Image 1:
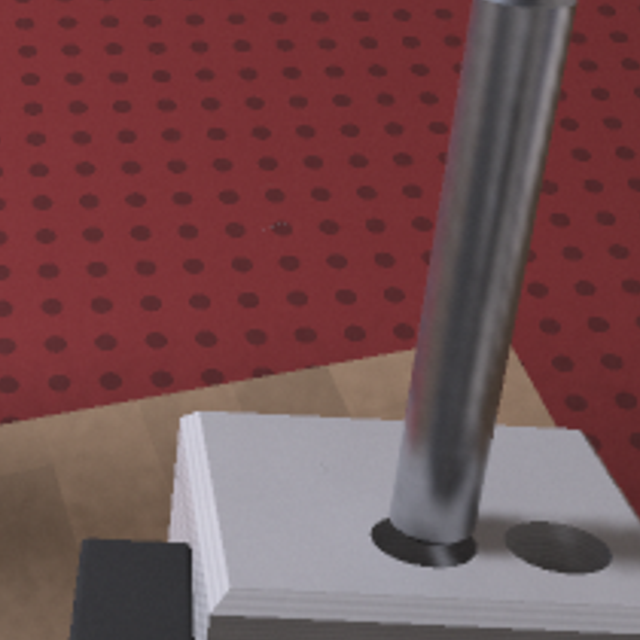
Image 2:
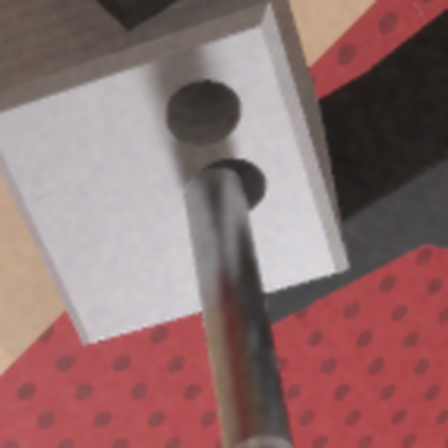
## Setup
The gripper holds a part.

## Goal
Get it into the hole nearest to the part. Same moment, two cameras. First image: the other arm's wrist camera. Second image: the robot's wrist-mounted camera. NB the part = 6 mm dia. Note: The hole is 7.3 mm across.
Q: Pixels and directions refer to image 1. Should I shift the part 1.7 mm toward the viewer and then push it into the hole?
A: No. Swing the part's rear end 2.3° away from the viewer, pivoting on its leading end. Then make that move, and guide it straight in.
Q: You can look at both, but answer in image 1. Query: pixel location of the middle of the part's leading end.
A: (430, 527)
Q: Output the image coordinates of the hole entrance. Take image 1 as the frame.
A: (423, 540)
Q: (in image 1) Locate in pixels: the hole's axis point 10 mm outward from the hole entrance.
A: (447, 410)
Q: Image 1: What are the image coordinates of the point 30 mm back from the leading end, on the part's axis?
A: (505, 106)
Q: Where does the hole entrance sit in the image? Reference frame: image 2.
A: (229, 188)
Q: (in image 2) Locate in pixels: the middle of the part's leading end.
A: (213, 189)
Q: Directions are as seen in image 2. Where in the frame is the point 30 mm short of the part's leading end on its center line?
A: (251, 405)
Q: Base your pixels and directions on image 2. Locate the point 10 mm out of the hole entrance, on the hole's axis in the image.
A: (238, 255)
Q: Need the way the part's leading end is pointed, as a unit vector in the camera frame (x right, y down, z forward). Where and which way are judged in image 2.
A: [-0.04, -0.78, 0.62]
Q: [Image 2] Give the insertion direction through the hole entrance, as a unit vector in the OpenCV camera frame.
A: [0.00, -0.78, 0.62]
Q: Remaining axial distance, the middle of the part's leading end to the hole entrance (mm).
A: 0.2 mm
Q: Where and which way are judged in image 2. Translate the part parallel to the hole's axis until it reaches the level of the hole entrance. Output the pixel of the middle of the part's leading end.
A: (213, 187)
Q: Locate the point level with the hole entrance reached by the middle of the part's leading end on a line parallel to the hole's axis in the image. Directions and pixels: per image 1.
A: (430, 530)
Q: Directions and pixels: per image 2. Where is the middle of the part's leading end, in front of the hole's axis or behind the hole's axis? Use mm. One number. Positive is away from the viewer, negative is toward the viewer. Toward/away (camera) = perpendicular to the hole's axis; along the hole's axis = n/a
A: -0.5
